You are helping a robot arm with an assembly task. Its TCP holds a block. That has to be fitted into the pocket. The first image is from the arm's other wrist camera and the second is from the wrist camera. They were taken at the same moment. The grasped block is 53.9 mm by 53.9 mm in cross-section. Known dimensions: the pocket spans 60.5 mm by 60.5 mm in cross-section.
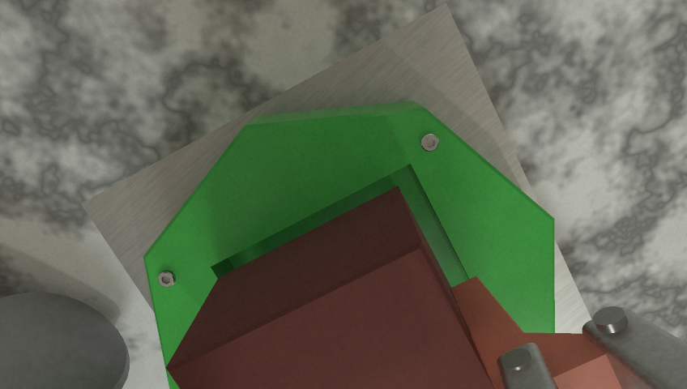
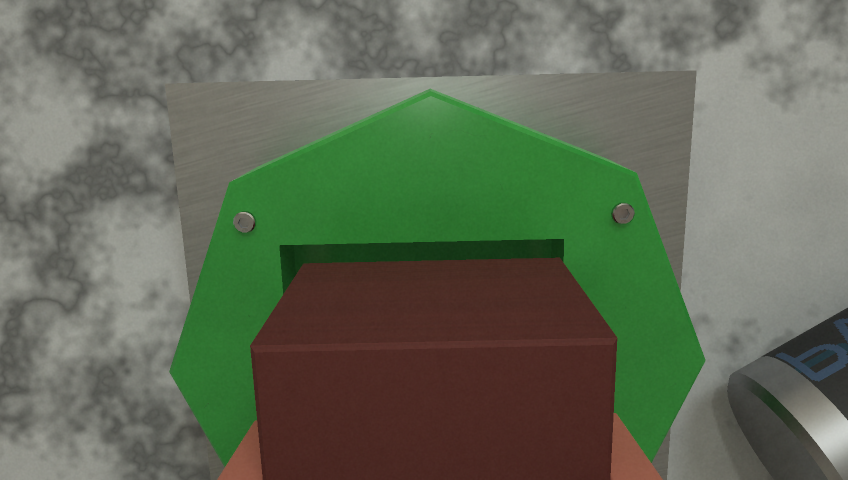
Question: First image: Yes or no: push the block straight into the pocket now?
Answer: Yes. It's lined up and straight, so guide it straight in.

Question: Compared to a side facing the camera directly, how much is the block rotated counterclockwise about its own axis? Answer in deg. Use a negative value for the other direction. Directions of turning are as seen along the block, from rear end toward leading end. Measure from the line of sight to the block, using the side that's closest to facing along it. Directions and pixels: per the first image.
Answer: 26
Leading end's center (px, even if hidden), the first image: (354, 314)
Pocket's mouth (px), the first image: (360, 309)
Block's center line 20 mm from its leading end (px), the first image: (355, 352)
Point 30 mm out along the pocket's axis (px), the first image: (364, 369)
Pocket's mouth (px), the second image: (424, 373)
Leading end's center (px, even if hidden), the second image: (434, 376)
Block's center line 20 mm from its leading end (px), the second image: (435, 422)
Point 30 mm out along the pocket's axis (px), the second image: (424, 445)
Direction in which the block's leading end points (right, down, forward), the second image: [0.00, -0.25, 0.97]
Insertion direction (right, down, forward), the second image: [0.00, -0.25, 0.97]
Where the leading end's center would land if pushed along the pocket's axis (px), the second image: (434, 373)
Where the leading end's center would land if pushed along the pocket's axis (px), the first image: (354, 312)
